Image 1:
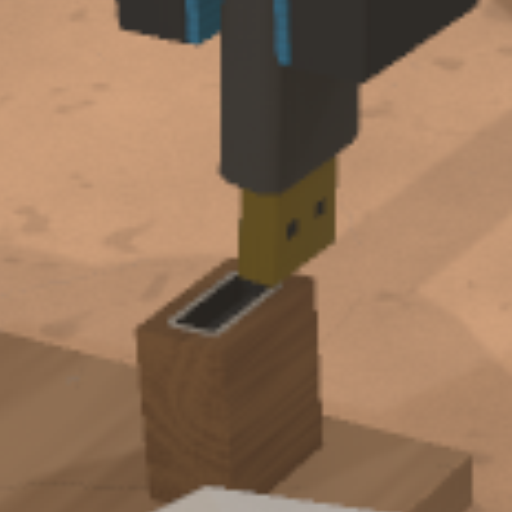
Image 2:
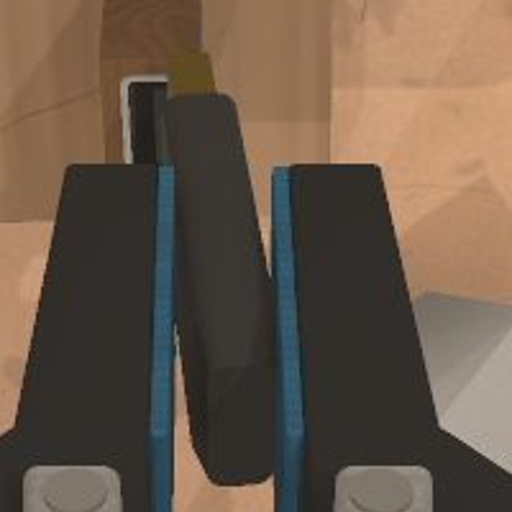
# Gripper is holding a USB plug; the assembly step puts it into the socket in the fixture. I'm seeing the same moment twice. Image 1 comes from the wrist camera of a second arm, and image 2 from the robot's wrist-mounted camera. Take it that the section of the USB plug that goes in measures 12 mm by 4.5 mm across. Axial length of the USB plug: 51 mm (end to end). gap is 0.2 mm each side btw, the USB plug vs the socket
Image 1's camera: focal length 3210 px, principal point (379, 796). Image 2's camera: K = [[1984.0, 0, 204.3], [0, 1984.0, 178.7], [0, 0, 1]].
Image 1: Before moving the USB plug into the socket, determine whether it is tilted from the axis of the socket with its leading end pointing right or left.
left
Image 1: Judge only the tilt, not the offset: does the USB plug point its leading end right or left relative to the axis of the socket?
left
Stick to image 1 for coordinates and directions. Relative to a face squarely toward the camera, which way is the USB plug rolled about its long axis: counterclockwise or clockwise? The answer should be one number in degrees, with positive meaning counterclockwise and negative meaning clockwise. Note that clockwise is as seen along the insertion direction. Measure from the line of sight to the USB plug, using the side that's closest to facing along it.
-32
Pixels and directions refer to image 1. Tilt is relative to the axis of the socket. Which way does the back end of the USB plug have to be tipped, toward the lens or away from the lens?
Away from the lens
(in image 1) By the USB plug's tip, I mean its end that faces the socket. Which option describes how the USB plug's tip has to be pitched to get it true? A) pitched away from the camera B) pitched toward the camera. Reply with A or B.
B
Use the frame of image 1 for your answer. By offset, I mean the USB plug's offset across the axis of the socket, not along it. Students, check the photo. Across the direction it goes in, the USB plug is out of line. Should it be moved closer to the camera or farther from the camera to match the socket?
Closer
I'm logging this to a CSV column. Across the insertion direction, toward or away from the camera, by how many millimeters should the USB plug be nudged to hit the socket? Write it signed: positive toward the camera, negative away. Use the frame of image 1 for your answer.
2.6
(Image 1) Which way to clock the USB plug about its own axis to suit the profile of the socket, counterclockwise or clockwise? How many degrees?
counterclockwise, 2°
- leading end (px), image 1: (286, 260)
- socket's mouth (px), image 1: (225, 302)
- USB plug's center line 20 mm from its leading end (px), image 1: (291, 87)
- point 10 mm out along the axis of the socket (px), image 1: (220, 216)
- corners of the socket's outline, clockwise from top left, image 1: (173, 322), (237, 273), (277, 283), (213, 333)
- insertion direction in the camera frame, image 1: [0.03, 0.81, 0.59]
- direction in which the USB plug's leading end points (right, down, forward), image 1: [-0.04, 0.77, 0.63]
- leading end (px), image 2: (188, 100)
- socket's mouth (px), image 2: (152, 130)
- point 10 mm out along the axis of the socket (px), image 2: (150, 182)
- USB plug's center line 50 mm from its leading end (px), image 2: (239, 416)
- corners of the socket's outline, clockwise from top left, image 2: (127, 82), (173, 81), (177, 177), (132, 178)
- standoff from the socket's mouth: 3.2 mm
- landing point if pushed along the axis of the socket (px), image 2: (188, 83)
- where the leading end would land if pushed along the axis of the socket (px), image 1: (288, 287)
